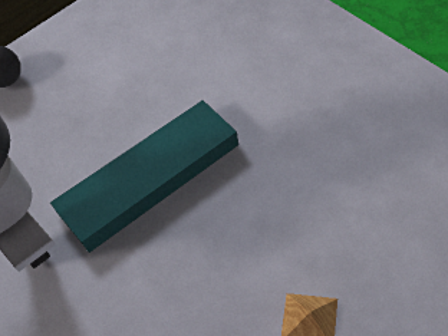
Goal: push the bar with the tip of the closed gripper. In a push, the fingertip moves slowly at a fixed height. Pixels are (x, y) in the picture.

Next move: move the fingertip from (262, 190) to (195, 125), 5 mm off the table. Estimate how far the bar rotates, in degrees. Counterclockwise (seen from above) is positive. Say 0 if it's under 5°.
30
